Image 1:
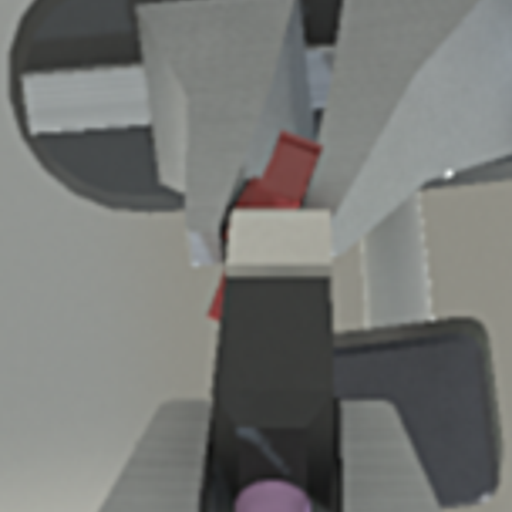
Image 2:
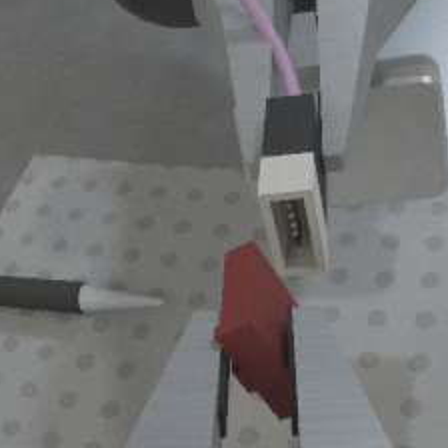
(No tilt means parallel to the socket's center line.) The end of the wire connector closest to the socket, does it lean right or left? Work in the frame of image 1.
It leans left.

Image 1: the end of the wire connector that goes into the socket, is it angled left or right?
left

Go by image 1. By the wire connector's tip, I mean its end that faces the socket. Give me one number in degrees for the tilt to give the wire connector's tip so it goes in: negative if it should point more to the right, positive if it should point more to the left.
-6.5°

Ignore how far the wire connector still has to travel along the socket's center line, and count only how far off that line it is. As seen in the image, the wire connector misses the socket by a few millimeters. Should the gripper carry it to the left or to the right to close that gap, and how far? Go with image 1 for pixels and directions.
To the right, 3.0 mm

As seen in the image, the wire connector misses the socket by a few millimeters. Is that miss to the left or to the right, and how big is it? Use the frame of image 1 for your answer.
To the left, 3.0 mm

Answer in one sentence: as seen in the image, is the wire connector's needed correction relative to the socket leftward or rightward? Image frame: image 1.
Its needed correction is rightward.

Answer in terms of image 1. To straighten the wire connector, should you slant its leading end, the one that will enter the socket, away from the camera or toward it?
away

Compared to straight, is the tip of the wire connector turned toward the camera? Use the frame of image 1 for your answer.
Yes

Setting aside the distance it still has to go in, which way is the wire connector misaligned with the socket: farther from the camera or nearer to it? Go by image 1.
Farther

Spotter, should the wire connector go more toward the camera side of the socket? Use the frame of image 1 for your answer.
Yes
